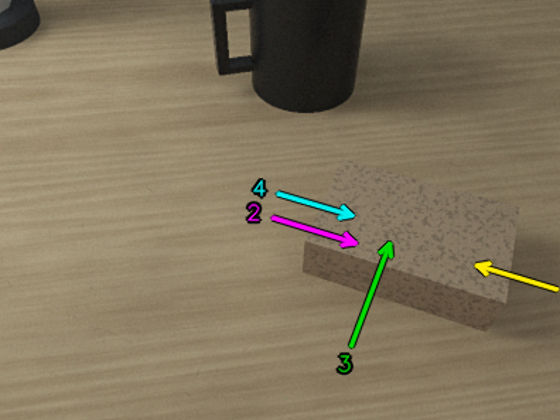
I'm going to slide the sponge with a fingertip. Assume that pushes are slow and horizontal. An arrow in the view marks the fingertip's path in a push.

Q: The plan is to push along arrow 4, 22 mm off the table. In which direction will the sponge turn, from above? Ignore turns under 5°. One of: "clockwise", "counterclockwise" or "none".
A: none
